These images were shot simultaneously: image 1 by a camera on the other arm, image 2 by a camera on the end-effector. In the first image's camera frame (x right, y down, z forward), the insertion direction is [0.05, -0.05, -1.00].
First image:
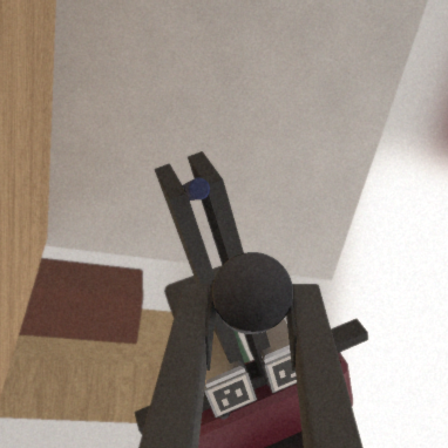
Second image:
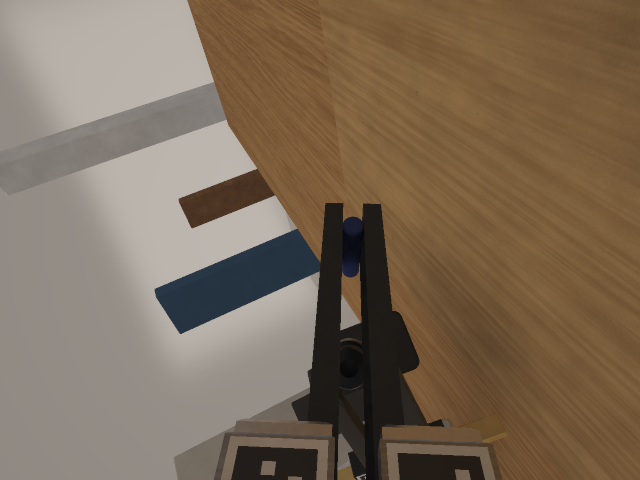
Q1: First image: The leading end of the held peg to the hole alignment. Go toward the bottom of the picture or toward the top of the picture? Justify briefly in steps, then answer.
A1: Leading end at (199, 188), hole at (248, 301)
Gap along the axis ≈ 6.2 mm
Pushed straight in, it lands at (198, 181)
Its miss has a component of 119.2 px toward the top of the picture
Scale that way ≈ 3.87 px/mm
Offset = 119.2 / 3.87 = 30.8 mm
So: down
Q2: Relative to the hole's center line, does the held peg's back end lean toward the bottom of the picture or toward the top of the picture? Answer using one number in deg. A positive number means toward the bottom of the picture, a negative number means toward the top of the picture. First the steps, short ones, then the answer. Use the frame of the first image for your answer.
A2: Leading end at (199, 188)
30 mm back along its center line: (190, 191)
If it were straight, that would be at (203, 215)
The difference has a component of 22.9 px toward the top of the picture
At about 3.07 px/mm, that's 22.9 / 3.07 = 7.5 mm
Its back end leans asin(7.5 / 30) = 14° that way, so its leading end points toward the bottom of the picture
So: -14
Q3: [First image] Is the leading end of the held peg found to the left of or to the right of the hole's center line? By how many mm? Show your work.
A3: Leading end at (199, 188), hole at (248, 301)
Gap along the axis ≈ 6.2 mm
Pushed straight in, it lands at (198, 181)
Its miss has a component of 50.1 px left
Scale that way ≈ 3.91 px/mm
Offset = 50.1 / 3.91 = 12.8 mm
So: 12.8 mm left
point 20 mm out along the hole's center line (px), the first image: (245, 307)
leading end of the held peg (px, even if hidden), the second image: (350, 270)
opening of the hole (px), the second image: (348, 368)
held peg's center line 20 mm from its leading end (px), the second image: (351, 245)
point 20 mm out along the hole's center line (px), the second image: (347, 377)
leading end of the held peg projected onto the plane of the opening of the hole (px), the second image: (350, 271)
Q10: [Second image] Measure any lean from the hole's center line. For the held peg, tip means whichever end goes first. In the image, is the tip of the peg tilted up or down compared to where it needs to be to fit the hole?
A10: down
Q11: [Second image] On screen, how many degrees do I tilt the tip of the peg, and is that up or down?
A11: 16°, up
